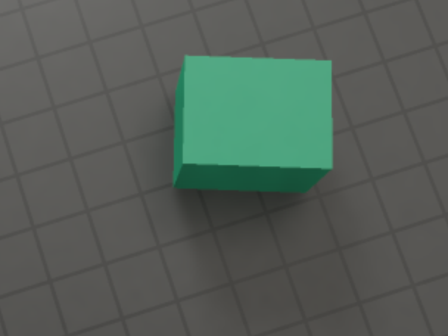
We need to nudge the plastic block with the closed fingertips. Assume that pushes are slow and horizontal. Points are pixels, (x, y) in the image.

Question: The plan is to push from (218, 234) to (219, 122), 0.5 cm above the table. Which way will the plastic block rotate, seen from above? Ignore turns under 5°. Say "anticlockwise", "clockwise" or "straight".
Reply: clockwise
